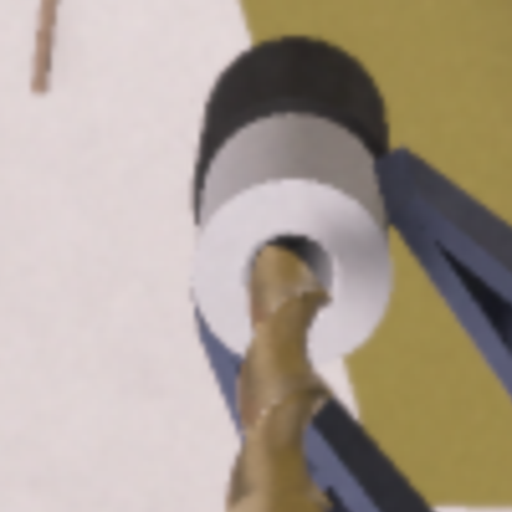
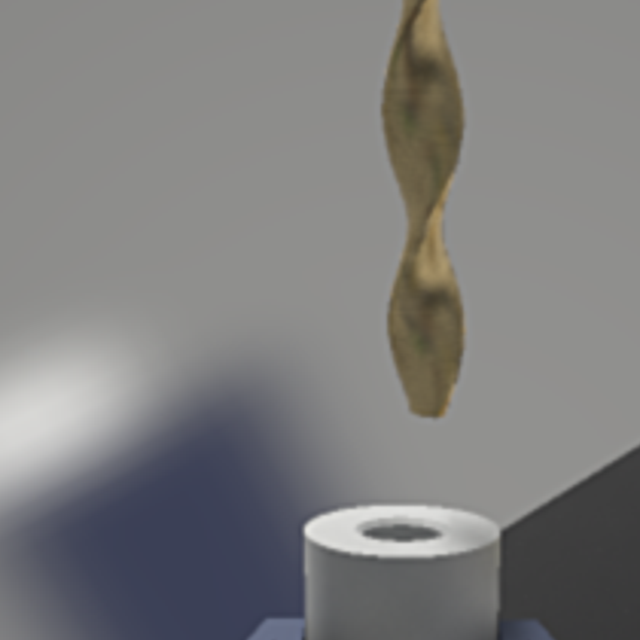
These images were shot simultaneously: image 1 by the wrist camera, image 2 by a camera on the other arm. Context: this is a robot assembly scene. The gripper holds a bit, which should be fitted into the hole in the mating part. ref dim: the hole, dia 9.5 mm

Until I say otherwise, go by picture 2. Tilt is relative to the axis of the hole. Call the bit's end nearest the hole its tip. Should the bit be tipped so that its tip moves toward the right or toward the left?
Its tip should move toward the left.
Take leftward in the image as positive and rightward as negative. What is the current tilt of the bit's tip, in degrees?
-2°
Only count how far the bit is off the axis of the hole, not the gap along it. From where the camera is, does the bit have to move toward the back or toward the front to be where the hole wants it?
front
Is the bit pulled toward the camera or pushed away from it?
pushed
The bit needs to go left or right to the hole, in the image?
Left
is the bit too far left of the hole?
no
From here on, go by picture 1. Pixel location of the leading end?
(292, 276)
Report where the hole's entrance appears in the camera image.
(292, 276)
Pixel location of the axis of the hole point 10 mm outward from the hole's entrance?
(291, 309)
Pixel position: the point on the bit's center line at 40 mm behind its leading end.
(281, 452)
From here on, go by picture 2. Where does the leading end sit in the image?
(427, 411)
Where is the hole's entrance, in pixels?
(402, 529)
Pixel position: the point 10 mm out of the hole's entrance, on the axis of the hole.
(403, 442)
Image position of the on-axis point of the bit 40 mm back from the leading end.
(421, 29)
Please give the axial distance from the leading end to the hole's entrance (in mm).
13 mm
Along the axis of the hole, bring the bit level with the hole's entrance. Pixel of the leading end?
(425, 520)
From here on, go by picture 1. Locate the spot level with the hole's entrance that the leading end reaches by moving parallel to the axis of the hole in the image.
(293, 235)
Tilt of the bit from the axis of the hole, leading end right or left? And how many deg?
right, 1°
